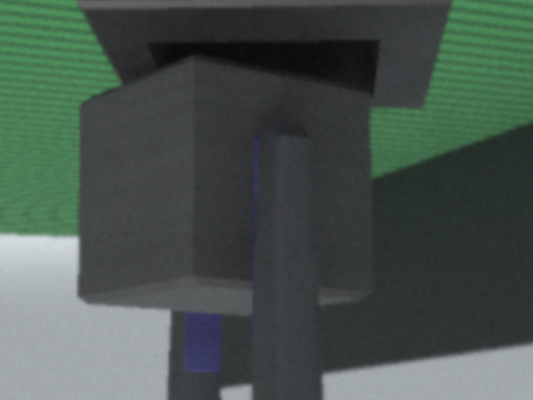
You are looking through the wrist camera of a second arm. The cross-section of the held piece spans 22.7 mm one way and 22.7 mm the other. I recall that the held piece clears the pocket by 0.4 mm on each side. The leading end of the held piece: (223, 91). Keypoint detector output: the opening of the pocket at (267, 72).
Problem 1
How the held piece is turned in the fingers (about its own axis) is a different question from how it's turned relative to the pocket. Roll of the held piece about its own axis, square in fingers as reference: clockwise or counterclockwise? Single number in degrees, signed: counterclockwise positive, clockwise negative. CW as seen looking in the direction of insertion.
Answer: -19
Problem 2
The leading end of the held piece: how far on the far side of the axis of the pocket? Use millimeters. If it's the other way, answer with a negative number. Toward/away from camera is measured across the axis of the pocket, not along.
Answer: 2
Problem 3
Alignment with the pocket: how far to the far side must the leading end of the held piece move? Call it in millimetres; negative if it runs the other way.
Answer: -2
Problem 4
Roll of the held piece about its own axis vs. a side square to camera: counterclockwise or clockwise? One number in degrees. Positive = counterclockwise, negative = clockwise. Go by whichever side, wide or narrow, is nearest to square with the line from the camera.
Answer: -35
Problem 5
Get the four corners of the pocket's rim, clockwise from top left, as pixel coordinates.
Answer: (146, 42), (380, 39), (373, 97), (171, 100)
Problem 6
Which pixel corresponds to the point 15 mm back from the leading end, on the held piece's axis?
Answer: (222, 228)
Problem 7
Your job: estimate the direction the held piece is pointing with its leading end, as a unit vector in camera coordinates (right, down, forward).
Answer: [0.00, -0.99, 0.12]
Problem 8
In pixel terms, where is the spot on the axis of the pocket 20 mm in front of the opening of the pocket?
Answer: (268, 256)
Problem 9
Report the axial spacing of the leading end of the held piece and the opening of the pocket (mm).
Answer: 2 mm
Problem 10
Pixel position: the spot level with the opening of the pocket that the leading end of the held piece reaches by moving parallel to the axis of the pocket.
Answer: (223, 76)
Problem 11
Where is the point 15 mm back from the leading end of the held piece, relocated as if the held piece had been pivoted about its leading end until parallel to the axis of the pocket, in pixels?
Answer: (222, 228)
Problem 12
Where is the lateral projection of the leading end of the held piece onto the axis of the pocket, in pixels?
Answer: (267, 87)
